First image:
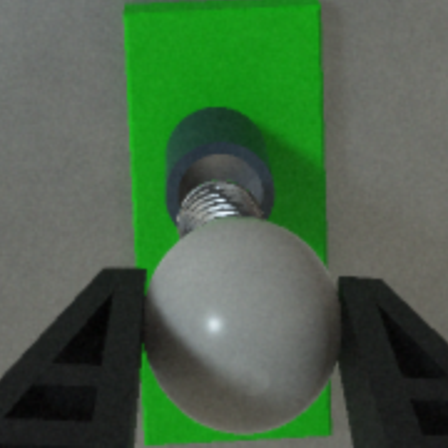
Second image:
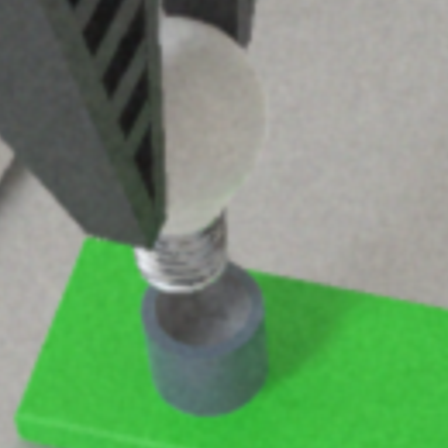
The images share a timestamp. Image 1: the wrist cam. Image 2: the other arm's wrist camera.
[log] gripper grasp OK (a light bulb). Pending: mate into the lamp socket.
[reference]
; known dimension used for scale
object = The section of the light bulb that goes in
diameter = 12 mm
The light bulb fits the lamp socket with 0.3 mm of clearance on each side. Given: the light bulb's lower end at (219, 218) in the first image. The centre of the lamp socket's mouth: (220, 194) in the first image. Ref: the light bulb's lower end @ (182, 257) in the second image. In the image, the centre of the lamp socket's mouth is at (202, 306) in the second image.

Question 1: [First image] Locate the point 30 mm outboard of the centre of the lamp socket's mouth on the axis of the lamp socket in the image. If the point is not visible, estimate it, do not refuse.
(230, 301)
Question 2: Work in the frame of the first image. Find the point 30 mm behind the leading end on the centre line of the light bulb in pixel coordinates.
(246, 341)
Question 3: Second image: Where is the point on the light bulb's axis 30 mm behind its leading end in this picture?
(167, 93)
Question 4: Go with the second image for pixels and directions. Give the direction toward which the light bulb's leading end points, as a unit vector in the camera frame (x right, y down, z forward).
[-0.02, 0.59, 0.80]
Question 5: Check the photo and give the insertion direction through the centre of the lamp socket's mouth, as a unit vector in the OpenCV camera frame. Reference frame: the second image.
[0.01, 0.55, 0.84]
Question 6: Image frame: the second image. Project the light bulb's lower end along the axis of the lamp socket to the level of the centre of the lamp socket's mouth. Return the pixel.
(188, 307)
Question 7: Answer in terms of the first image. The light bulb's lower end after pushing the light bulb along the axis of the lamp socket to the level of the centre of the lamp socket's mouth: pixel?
(216, 184)
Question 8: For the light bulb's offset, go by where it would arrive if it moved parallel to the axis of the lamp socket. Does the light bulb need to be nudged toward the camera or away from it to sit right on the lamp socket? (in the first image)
Away from it
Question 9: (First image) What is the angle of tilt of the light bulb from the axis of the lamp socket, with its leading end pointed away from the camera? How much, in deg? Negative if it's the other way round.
-1
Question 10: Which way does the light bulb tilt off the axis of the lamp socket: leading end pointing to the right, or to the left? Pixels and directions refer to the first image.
left
